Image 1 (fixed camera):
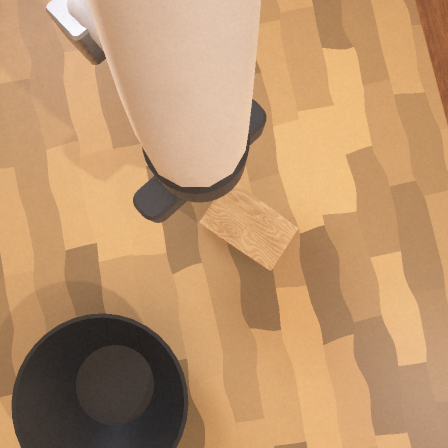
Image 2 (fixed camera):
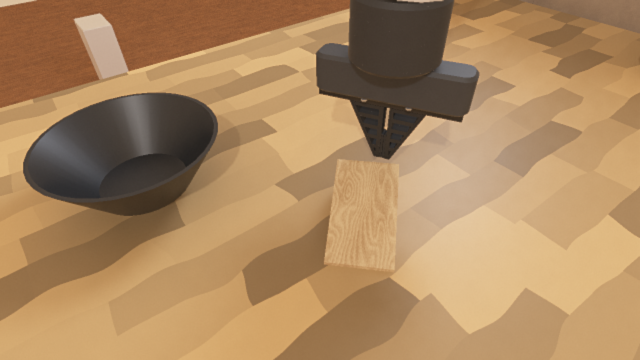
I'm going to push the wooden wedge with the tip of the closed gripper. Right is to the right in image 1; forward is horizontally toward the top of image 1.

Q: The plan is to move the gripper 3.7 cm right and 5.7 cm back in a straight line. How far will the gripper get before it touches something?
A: About 1.2 cm
